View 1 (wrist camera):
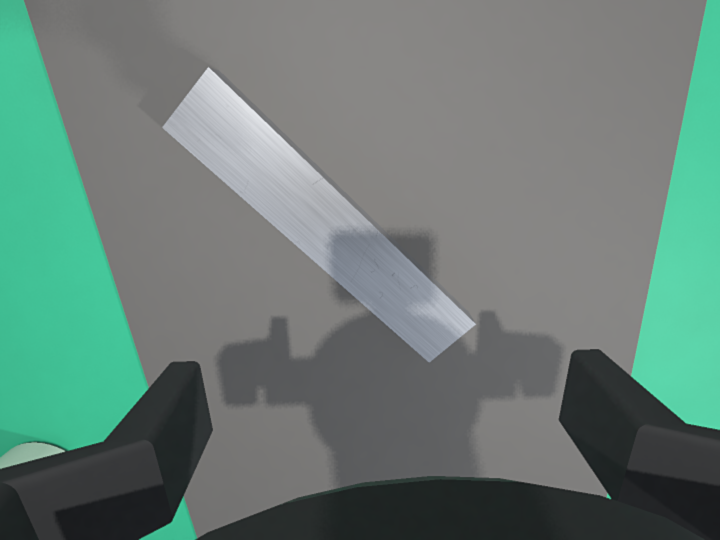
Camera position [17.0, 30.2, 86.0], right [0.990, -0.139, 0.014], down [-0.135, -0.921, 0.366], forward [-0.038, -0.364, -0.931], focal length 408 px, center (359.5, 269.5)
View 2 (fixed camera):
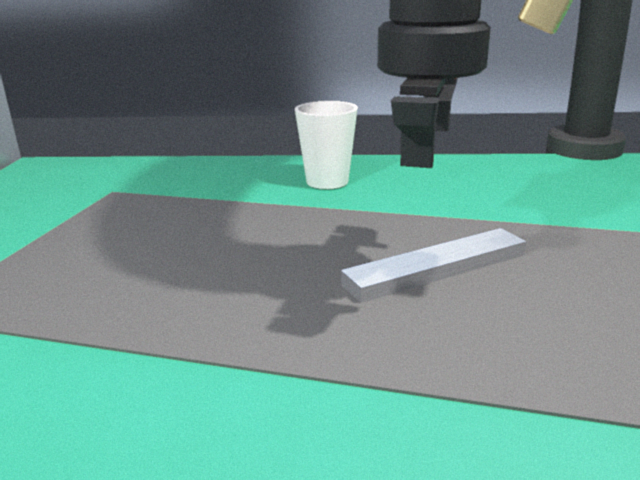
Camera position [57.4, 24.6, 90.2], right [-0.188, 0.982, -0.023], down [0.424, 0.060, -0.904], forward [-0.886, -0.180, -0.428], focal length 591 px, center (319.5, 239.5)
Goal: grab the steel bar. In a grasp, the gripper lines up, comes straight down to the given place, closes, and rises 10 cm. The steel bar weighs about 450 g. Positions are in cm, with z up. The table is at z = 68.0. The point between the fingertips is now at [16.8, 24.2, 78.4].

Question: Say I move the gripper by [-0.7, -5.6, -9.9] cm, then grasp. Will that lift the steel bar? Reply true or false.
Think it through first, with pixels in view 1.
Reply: Open fingertips: [289, 360] and [451, 355]
Their height above the table: 0.5 cm
Way in: clear.
The fingers overlap it by 0.8 cm from their tips.
They only catch its edge, so the first finger pushes it aside.
Answer: false

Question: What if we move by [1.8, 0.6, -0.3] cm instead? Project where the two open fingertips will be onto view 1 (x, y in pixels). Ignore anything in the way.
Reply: [279, 359] and [636, 349]
